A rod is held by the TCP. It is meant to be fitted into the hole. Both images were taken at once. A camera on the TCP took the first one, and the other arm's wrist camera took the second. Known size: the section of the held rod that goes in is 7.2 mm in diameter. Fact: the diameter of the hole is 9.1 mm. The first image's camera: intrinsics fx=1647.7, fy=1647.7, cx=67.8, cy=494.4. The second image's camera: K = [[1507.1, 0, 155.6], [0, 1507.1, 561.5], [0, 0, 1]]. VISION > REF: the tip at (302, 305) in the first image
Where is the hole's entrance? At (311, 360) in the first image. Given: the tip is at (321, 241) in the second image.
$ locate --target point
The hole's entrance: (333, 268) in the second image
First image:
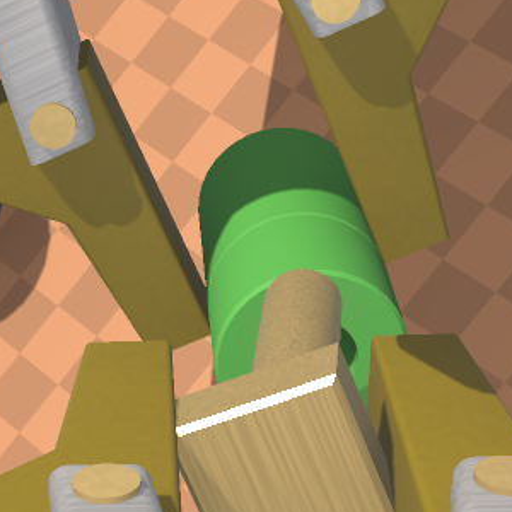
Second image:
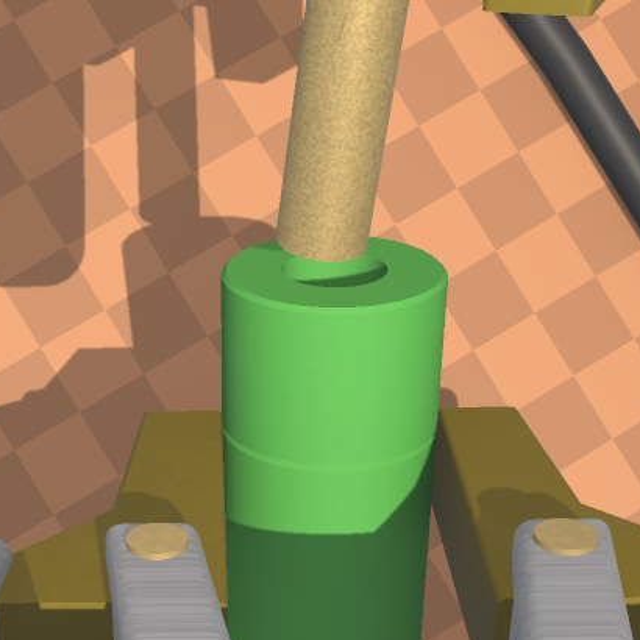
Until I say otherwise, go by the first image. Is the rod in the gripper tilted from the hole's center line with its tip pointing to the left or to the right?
right
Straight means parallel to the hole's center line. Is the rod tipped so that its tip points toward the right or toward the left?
Its tip points toward the right.
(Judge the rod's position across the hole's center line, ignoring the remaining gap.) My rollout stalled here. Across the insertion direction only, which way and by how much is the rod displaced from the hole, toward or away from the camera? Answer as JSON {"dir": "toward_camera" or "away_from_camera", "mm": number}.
{"dir": "toward_camera", "mm": 8.7}
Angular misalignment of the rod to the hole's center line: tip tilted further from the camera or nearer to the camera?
further
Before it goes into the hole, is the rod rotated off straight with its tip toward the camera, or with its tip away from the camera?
It's rotated with its tip away from the camera.
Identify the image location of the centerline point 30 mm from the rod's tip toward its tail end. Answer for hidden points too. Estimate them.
(285, 451)
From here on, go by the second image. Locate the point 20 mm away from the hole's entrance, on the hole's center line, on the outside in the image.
(342, 22)
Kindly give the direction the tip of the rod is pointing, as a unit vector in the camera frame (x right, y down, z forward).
[-0.07, 0.80, 0.60]
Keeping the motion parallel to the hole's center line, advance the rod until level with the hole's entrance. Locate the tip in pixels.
(319, 305)
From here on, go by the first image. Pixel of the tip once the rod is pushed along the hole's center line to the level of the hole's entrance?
(297, 281)
